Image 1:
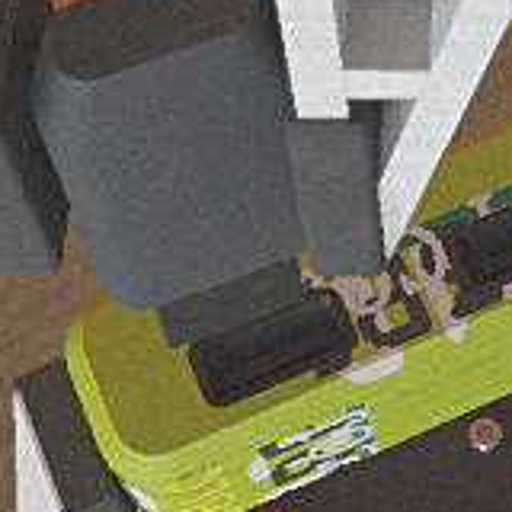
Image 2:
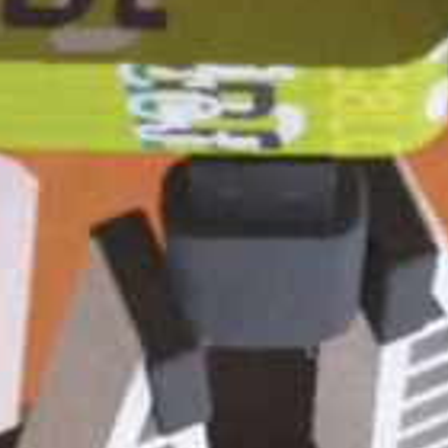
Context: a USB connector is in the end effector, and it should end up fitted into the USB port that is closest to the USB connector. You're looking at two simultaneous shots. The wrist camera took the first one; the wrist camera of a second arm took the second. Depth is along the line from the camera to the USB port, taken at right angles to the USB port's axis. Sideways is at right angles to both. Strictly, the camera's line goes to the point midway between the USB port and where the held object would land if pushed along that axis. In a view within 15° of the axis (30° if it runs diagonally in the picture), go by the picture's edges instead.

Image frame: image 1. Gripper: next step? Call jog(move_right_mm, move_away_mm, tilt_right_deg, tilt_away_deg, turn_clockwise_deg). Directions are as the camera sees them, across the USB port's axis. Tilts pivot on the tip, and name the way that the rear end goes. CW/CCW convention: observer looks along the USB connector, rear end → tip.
jog(2.0, 0.1, -3, 0, -2)

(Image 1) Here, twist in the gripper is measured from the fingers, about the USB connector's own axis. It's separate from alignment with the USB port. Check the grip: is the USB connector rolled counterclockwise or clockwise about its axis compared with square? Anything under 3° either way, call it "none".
Counterclockwise

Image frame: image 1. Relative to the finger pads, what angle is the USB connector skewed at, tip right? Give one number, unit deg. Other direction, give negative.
0.0

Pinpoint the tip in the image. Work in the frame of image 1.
(230,303)

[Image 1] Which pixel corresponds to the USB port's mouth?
(272,346)

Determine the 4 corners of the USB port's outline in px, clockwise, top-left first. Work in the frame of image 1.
(195,350), (327,293), (350,342), (216,400)

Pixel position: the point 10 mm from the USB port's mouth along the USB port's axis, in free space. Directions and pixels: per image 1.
(256,302)

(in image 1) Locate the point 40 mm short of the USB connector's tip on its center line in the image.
(158,48)

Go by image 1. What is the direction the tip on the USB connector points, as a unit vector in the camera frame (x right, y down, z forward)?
[0.01, 0.45, 0.89]

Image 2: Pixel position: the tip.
(261,139)

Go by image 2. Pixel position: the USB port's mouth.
(225,73)

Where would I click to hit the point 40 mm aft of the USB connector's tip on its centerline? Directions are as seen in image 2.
(266,305)

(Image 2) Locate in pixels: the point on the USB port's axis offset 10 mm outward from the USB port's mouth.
(234,129)

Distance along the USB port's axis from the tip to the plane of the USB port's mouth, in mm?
11.9 mm

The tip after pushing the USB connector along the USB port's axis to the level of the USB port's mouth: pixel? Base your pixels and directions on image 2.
(252,74)

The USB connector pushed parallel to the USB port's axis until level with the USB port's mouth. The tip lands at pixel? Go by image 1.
(251,356)

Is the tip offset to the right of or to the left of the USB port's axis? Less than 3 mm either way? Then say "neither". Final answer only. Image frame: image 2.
neither

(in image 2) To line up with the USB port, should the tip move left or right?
Left
